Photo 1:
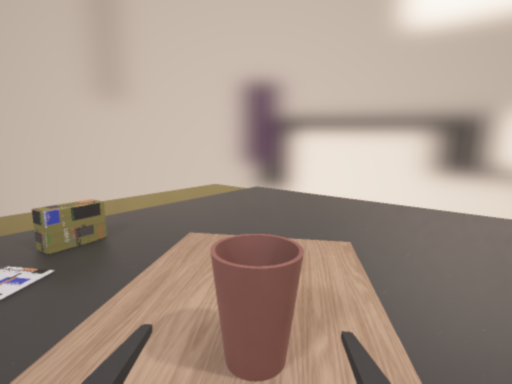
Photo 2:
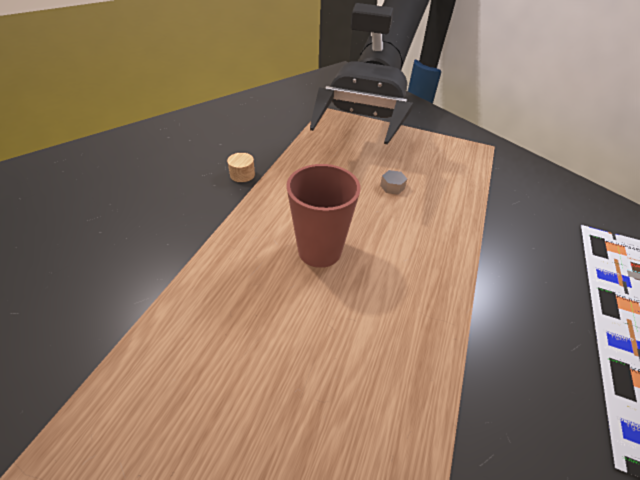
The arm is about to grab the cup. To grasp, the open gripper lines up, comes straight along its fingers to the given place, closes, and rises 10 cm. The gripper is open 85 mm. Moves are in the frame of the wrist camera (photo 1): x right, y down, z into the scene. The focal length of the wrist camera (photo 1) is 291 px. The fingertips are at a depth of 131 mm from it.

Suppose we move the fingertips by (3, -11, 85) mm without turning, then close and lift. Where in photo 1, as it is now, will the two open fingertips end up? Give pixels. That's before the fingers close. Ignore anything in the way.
(196, 260) and (310, 263)

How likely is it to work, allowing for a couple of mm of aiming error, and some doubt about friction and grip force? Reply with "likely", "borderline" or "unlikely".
likely

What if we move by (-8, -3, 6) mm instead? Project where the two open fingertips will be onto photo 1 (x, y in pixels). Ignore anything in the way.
(140, 314) and (320, 320)

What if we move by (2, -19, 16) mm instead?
(168, 275) and (336, 280)

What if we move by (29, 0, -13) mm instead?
(210, 342) and (422, 350)

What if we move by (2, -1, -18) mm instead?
(141, 347) and (360, 355)
